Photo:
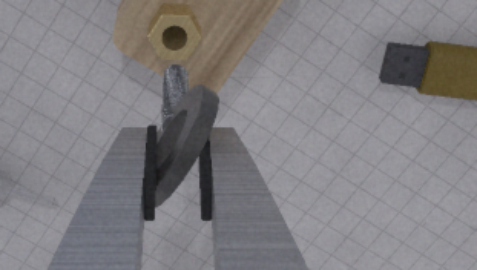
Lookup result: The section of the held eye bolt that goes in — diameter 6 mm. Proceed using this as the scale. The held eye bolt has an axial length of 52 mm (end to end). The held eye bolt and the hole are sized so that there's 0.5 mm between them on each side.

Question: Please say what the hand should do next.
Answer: It's lined up and straight, so slide it straight in.
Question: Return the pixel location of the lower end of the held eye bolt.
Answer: [175, 75]
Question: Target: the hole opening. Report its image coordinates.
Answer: [174, 38]
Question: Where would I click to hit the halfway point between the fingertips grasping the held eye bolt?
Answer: [177, 140]
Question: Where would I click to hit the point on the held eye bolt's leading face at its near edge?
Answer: [175, 63]
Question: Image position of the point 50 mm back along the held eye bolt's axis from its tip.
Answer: [174, 171]
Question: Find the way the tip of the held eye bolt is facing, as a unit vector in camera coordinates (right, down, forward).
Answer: [0.00, -0.44, 0.90]
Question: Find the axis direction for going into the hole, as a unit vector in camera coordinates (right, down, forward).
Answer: [0.00, -0.44, 0.90]
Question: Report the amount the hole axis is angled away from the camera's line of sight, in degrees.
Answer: 19 degrees
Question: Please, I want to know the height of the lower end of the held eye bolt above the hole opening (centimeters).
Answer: 2.7 cm
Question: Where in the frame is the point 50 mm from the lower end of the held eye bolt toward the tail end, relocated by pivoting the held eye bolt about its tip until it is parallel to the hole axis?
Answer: [175, 171]
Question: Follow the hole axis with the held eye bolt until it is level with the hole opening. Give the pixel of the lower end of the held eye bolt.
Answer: [175, 39]
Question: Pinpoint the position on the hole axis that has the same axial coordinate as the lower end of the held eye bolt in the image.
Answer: [174, 74]
